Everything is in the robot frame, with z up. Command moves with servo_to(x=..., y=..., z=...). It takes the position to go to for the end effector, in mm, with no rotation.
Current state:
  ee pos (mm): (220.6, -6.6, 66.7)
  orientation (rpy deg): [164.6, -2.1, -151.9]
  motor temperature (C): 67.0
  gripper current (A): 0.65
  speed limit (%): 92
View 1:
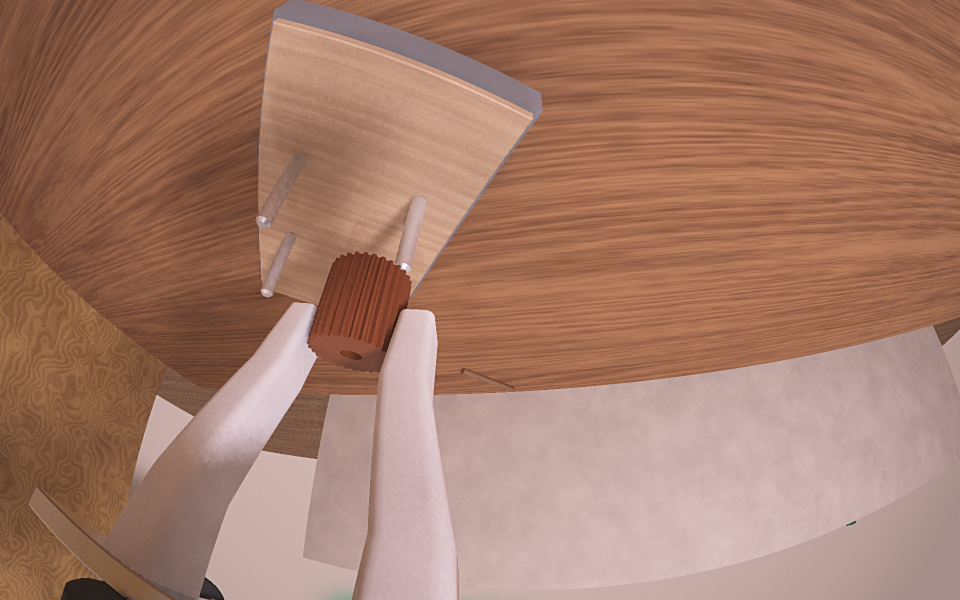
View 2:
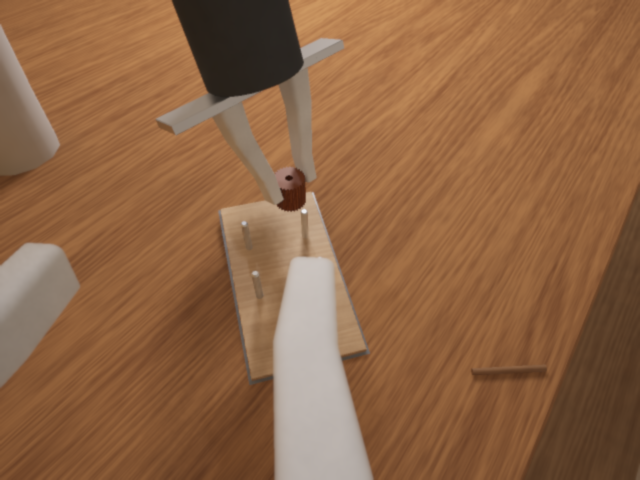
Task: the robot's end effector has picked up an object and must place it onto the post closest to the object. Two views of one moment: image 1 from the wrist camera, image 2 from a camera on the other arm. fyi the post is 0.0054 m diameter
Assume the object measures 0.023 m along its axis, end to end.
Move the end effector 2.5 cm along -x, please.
servo_to(x=195.6, y=-6.6, z=66.7)

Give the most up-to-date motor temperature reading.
67.0 C
